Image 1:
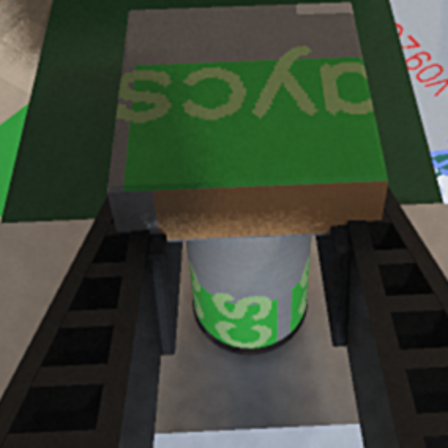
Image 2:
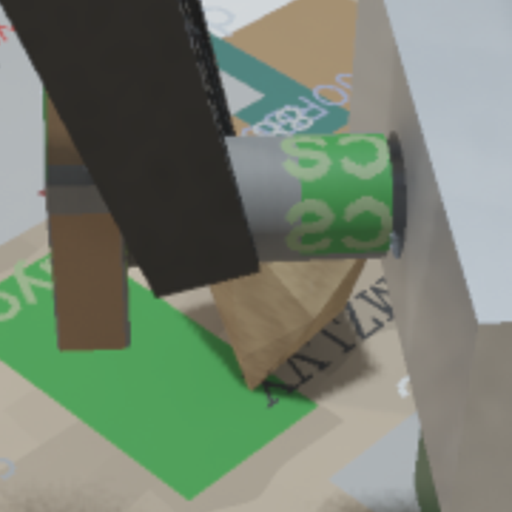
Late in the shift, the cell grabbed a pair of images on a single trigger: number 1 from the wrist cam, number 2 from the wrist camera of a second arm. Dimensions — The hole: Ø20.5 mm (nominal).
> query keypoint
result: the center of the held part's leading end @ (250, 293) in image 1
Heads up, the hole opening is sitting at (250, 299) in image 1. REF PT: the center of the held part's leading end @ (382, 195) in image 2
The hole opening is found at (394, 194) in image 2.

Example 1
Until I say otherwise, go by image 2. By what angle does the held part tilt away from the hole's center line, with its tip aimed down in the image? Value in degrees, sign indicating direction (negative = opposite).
0
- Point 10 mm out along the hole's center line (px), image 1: (248, 268)
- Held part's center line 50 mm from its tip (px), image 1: (244, 95)
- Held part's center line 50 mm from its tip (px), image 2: (64, 206)
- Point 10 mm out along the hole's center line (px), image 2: (332, 197)
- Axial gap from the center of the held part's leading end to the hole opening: 2 mm
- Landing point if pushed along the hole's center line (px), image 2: (394, 194)
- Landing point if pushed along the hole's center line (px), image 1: (250, 299)

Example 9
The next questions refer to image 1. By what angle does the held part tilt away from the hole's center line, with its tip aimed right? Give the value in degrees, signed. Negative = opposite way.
0

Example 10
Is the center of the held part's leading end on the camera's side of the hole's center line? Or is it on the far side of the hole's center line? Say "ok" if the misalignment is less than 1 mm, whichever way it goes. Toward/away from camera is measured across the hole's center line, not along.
ok
